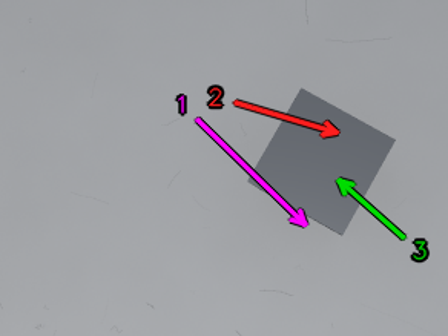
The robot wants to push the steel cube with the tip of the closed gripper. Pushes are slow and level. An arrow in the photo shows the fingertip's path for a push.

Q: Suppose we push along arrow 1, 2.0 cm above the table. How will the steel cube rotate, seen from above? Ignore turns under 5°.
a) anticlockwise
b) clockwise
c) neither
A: a
